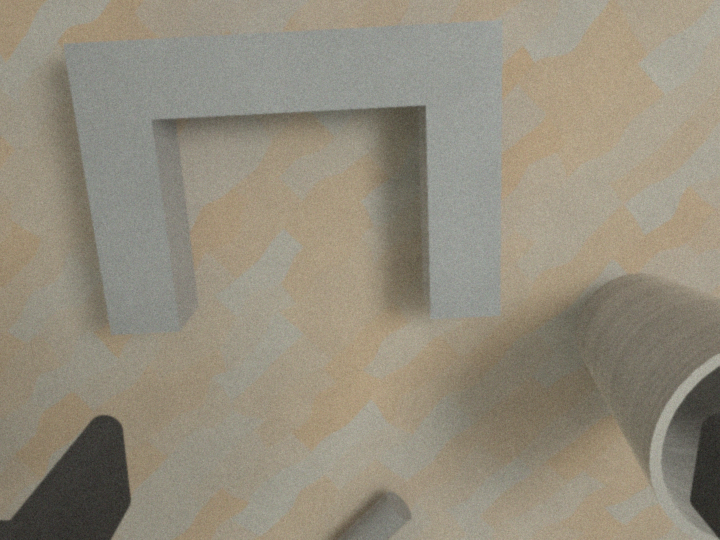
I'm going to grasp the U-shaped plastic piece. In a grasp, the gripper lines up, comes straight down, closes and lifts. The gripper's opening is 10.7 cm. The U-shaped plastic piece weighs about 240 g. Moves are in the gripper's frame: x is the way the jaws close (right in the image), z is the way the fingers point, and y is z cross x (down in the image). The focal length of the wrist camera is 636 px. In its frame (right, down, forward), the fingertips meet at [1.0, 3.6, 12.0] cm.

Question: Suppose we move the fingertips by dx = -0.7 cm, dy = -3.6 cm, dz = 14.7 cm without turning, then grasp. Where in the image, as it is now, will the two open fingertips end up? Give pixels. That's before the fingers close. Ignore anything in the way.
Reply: [231, 176] and [501, 175]

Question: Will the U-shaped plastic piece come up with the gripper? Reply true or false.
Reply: true

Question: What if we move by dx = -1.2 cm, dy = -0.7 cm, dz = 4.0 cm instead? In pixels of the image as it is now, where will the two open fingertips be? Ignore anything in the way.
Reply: [131, 349] and [564, 347]

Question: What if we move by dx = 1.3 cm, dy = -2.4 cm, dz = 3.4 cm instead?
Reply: [227, 287] and [690, 286]
